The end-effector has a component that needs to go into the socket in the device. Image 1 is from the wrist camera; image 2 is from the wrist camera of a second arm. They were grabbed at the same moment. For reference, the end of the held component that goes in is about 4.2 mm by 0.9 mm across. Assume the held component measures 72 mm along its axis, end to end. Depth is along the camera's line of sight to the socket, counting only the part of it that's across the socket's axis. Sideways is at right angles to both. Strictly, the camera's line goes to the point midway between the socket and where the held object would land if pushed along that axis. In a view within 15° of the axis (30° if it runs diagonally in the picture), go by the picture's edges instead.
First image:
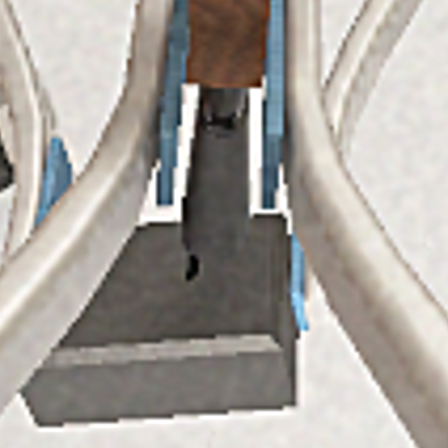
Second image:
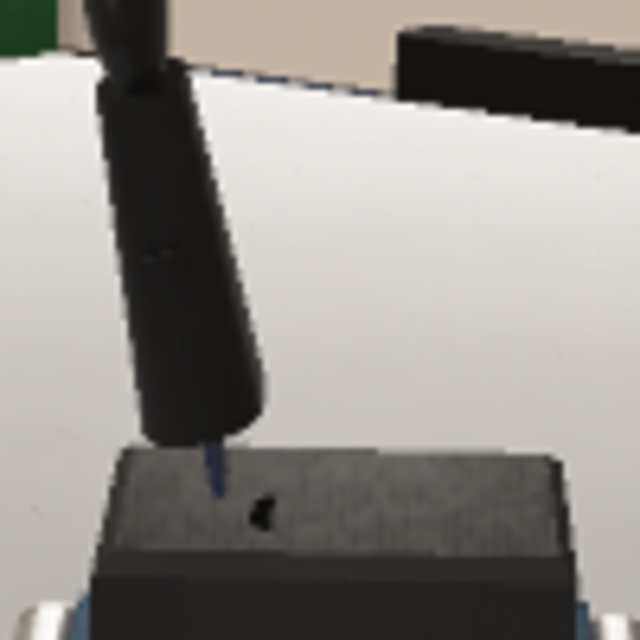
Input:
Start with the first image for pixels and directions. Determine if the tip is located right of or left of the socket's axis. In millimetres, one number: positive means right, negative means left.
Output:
2.8
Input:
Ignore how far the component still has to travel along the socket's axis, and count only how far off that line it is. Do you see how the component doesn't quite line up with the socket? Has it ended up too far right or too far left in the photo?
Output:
It's ended up too far right.
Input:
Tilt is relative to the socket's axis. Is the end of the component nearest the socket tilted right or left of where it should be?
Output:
left
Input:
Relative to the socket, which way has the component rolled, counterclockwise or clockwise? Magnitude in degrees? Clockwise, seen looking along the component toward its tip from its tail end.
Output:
Unclear from this view: somewhere between 12° clockwise and 18° counterclockwise. A closer look or another angle would help.
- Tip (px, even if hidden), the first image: (213, 242)
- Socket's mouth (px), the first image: (193, 261)
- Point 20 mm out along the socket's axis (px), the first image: (162, 169)
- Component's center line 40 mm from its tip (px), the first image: (227, 34)
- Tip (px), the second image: (220, 484)
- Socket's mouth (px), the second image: (262, 513)
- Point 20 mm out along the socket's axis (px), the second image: (271, 228)
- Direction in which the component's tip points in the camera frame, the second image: [0.12, 0.94, 0.31]
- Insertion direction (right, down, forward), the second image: [-0.07, 0.95, 0.29]
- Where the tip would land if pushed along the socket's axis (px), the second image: (219, 519)
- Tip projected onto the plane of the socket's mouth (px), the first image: (217, 252)
